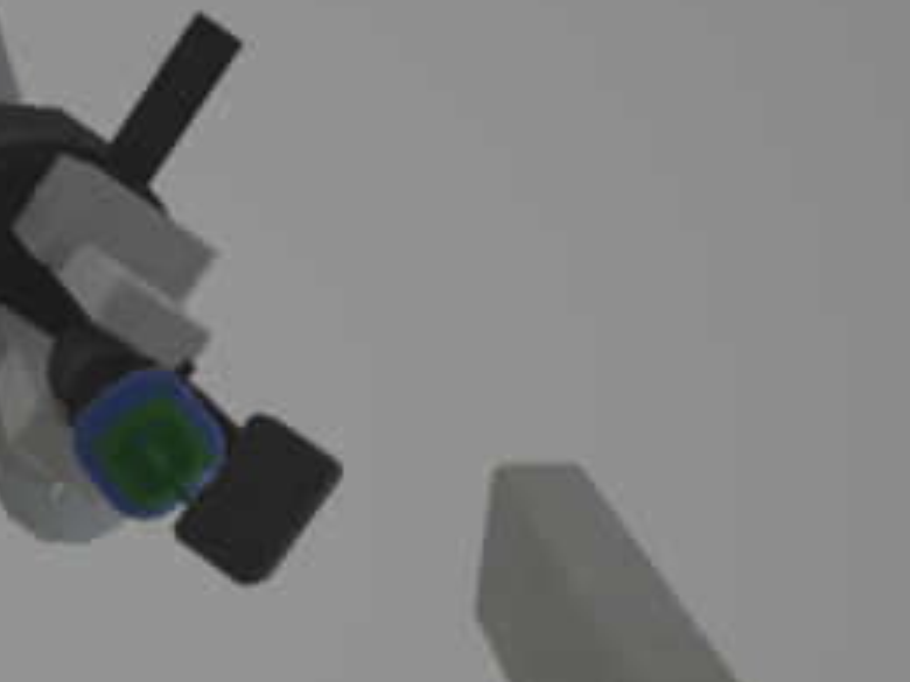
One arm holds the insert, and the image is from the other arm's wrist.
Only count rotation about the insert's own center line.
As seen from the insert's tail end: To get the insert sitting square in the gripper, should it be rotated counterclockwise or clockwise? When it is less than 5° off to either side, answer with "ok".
Clockwise

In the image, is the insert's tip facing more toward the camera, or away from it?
Toward
